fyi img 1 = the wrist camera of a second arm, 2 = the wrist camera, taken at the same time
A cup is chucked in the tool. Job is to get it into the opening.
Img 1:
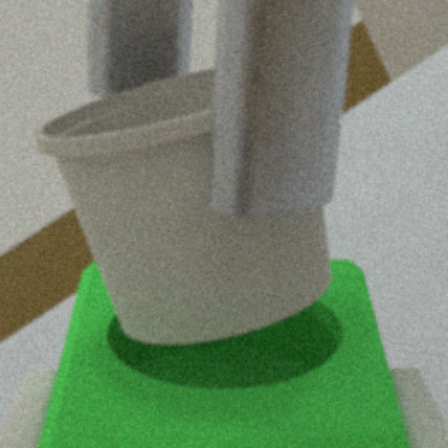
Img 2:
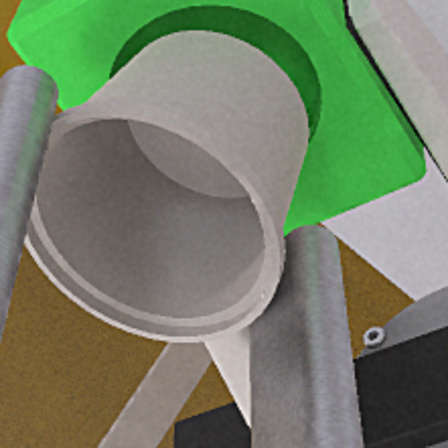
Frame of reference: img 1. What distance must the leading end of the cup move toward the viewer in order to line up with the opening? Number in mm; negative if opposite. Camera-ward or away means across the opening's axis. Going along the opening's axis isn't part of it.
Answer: -0.1
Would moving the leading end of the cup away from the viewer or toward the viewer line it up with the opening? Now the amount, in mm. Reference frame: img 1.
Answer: away, 0.1 mm
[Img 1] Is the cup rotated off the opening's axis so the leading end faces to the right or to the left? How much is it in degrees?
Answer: right, 13°
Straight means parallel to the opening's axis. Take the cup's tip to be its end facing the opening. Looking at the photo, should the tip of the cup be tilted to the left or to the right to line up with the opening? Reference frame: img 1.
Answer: To the left.
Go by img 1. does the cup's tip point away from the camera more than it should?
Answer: no
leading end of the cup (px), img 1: (226, 299)
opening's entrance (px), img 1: (224, 329)
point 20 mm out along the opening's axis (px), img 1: (223, 185)
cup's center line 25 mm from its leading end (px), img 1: (178, 111)
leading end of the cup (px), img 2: (212, 118)
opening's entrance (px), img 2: (213, 102)
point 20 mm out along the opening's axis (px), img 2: (201, 183)
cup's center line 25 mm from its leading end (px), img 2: (146, 224)
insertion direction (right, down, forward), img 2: [0.14, -0.59, 0.79]
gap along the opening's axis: 4.5 mm
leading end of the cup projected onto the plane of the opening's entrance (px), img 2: (215, 101)
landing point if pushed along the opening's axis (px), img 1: (226, 330)
